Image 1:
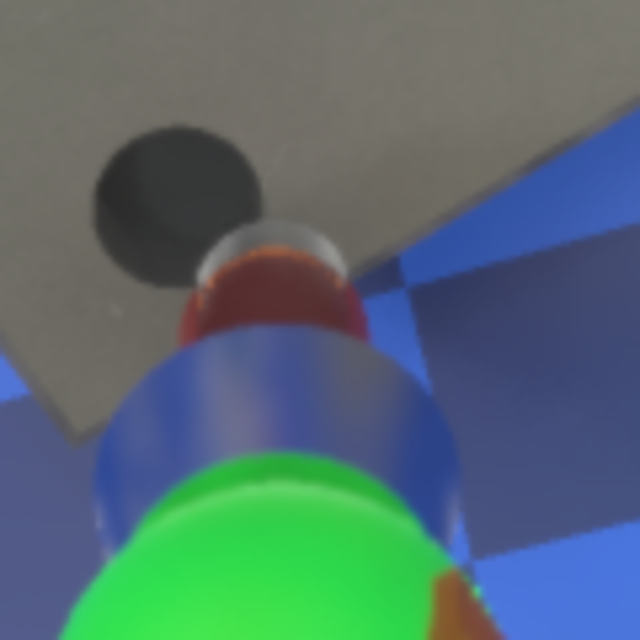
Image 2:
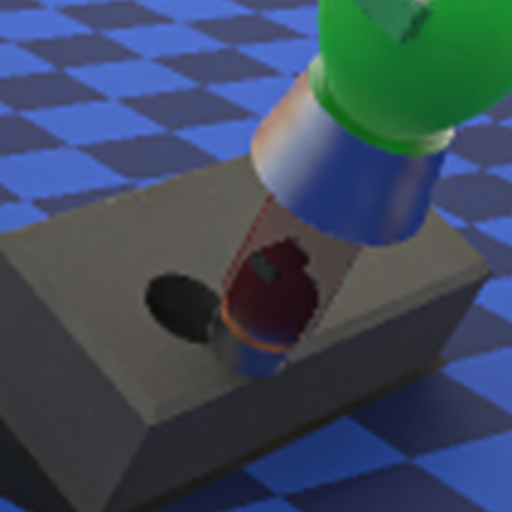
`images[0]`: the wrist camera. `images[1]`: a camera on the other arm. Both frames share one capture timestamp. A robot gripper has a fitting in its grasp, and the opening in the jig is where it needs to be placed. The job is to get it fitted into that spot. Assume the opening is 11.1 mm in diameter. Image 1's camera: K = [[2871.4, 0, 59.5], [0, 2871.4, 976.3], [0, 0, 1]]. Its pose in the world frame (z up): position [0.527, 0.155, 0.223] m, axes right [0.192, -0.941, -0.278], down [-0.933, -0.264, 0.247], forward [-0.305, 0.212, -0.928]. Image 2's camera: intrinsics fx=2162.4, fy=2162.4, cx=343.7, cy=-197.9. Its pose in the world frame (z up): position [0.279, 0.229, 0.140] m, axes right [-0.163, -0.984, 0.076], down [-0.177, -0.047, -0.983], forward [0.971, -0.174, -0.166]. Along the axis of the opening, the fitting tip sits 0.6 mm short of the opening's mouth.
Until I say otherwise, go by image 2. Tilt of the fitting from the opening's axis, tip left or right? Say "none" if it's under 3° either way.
none
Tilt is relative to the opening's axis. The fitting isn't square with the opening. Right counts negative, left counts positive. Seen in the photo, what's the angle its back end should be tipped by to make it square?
-1.5°
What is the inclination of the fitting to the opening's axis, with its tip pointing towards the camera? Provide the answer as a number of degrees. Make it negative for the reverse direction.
-1.0
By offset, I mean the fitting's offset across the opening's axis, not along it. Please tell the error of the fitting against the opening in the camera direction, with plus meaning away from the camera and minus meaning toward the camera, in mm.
-1 mm
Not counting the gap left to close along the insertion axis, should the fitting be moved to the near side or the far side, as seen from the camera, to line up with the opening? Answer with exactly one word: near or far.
far
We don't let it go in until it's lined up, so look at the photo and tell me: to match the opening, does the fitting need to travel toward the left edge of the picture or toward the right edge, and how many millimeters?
Toward the left edge, 8 mm
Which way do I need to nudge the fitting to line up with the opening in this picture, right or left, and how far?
Left, 8 mm
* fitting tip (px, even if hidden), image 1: (273, 289)
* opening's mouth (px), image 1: (177, 209)
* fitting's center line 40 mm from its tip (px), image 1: (278, 608)
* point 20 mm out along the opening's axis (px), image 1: (182, 348)
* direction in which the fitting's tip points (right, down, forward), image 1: [0.05, -0.62, 0.78]
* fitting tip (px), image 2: (245, 346)
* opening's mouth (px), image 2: (188, 308)
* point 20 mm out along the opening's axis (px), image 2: (258, 185)
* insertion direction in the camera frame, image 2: [-0.43, 0.80, 0.42]
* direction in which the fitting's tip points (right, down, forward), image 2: [-0.40, 0.80, 0.44]
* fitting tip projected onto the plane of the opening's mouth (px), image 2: (243, 350)
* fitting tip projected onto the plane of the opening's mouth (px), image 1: (272, 285)
